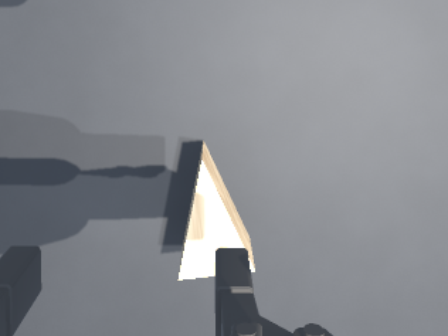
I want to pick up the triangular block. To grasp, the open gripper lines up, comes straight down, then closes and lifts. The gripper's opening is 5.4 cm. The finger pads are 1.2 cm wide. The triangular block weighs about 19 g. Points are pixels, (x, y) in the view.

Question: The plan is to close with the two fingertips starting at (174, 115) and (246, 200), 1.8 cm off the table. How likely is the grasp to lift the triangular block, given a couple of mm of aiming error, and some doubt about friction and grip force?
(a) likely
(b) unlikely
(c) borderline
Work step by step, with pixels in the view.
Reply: Way in: clear.
The fingers overlap it by 1.6 cm from their tips.
They meet a corner or a slope.
That's too steep for friction to hold.
Answer: b
